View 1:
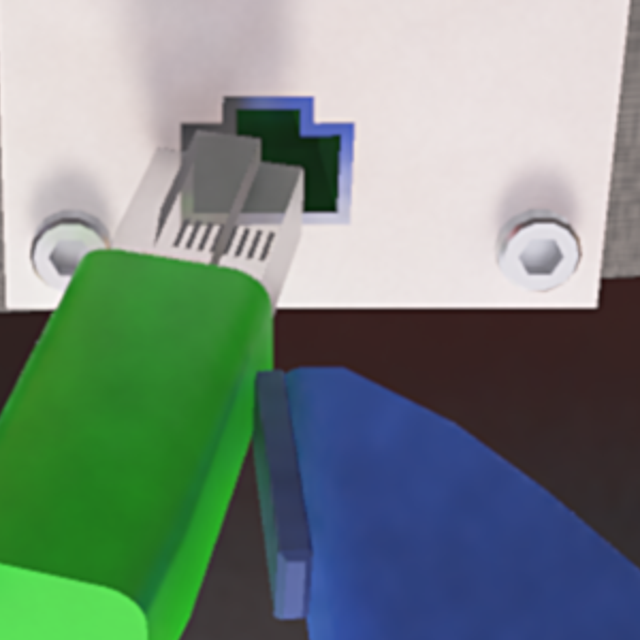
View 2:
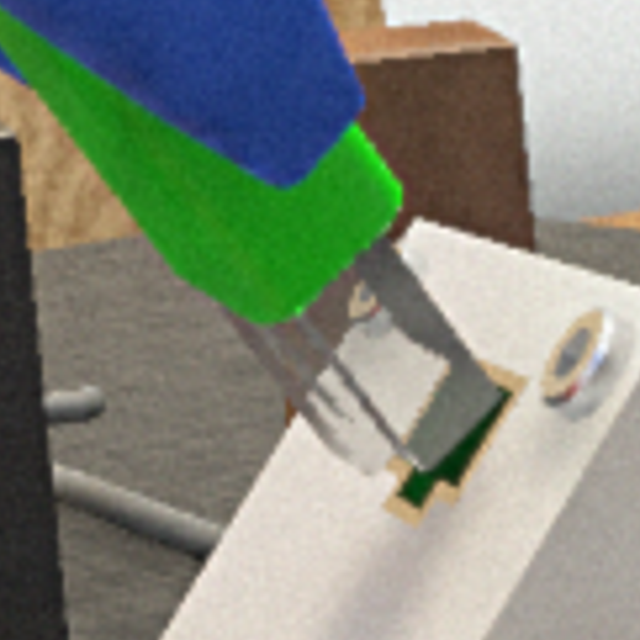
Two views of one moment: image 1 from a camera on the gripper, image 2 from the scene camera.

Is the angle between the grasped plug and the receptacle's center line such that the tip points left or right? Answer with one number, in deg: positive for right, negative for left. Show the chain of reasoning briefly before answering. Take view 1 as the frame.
Tip at x=230, y=189
30 mm back along its center line: x=112, y=470
If it were straight, that would be at x=257, y=372
The difference has a component of 164.4 px left
At about 15.86 px/mm, that's 164.4 / 15.86 = 10.4 mm
Its rear end leans asin(10.4 / 30) = 20° that way, so its tip points right
Final answer: 20
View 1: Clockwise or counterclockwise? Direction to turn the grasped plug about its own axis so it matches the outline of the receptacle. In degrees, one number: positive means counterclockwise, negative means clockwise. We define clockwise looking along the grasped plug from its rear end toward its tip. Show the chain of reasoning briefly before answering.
Across its tip, its midline runs from x=159, y=178 to x=303, y=200
Matched to the receptacle, that would run from x=159, y=178 to x=303, y=200
So it's rolled about 0°
Final answer: 0
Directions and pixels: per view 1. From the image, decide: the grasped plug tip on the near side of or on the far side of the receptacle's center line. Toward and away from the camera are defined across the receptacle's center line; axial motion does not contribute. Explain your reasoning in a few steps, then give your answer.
View 1: tip at x=230, y=189, receptacle at x=266, y=174
View 2: tip at x=415, y=405, receptacle at x=455, y=425
Let g be the gap along the axis, d the offset away from view 1's camera, and s the offset to the right in view 1
s ≈ -3.0 mm
In view 1 it looks 0.6 mm out along the axis: 0.37 g + 0.93 d + 0.03 s = 0.6
In view 2 it looks 2.7 mm out along the axis: 0.94 g + 0.08 d + 0.34 s = 2.7
Solving: g = 4.0 mm, d = -0.9 mm
Final answer: Near side
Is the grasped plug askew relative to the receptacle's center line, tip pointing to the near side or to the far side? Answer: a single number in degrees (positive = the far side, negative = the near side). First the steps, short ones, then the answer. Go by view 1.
Tip at x=230, y=189
30 mm back along its center line: x=112, y=470
If it were straight, that would be at x=257, y=372
The difference has a component of 93.9 px to the far side
At about 13.97 px/mm, that's 93.9 / 13.97 = 6.7 mm
Its rear end leans asin(6.7 / 30) = 13° that way, so its tip points to the near side
Final answer: -13
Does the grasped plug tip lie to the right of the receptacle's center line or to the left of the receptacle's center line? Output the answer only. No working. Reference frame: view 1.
Left
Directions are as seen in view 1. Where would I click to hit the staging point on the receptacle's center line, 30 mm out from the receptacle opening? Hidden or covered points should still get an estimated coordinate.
x=301, y=347
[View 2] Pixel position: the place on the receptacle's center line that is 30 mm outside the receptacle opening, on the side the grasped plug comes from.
x=55, y=174
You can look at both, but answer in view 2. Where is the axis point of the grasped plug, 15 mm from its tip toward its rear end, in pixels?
x=290, y=236
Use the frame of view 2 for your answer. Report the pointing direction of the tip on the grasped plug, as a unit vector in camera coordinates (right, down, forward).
[0.51, 0.71, 0.50]
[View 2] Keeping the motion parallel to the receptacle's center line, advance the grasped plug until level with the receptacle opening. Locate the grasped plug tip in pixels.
x=468, y=438
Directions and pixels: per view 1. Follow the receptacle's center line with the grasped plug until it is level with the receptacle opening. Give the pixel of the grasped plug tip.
x=227, y=170
